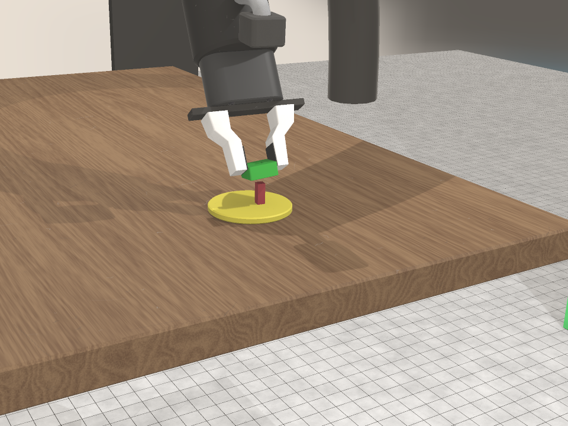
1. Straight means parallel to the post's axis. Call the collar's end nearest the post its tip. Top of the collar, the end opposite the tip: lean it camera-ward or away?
Camera-ward

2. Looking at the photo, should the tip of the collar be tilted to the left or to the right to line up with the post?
To the left.
